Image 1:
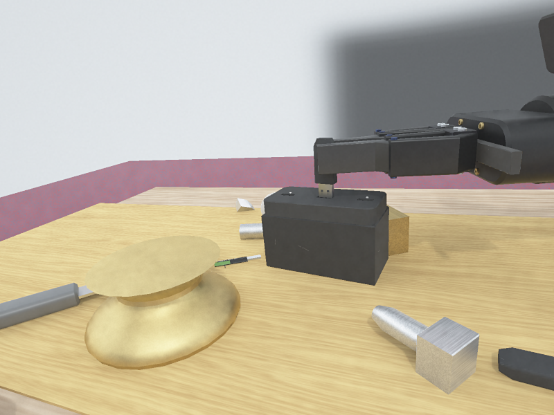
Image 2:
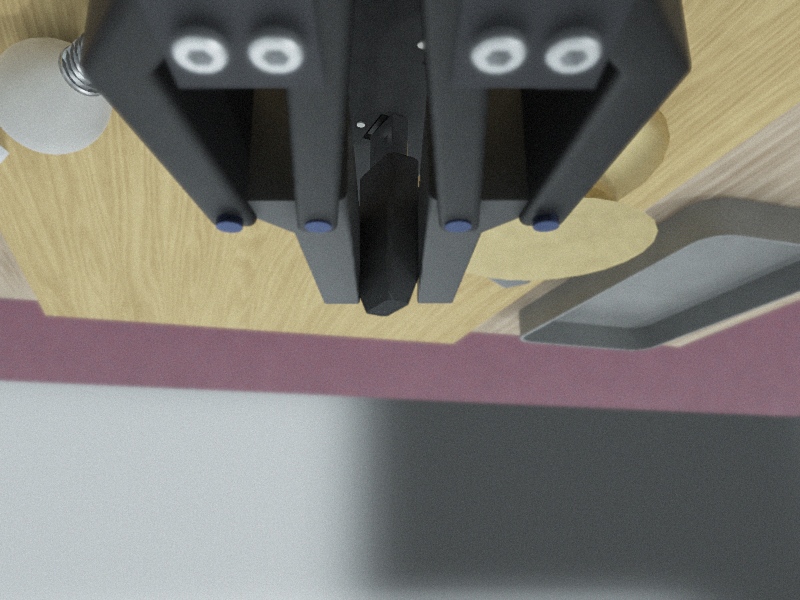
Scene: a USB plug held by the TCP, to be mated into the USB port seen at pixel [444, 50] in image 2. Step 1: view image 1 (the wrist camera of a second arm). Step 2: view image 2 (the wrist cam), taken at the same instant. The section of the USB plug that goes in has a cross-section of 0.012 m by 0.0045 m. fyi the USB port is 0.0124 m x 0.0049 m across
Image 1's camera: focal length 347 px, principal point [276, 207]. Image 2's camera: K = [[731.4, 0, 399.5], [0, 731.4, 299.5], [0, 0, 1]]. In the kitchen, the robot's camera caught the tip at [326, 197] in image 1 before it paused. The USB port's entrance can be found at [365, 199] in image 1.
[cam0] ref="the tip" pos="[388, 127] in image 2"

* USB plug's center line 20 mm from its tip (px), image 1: [325, 173]
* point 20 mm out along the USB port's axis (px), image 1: [365, 174]
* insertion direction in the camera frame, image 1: [0.09, 0.95, 0.31]
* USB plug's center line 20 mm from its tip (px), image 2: [388, 198]
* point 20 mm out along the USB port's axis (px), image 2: [447, 132]
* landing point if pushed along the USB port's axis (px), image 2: [388, 125]
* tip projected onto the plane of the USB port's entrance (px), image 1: [326, 197]

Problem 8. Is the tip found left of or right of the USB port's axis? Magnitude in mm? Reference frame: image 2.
13.1 mm left

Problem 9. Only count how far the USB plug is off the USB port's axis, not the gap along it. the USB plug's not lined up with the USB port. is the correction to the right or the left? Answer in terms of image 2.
to the right

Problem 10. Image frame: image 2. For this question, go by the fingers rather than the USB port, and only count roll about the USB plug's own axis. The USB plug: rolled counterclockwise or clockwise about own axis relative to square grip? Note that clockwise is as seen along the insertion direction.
clockwise

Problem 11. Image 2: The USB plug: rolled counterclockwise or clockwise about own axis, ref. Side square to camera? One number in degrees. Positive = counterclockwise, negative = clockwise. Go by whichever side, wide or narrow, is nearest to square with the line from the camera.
-28

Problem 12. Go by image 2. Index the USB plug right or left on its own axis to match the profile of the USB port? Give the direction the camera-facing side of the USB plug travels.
left

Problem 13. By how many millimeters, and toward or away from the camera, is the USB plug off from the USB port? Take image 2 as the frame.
29.1 mm away from the camera.

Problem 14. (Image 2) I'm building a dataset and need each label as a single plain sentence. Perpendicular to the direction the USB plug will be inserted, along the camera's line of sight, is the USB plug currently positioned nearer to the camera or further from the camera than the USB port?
It is positioned further from the camera.
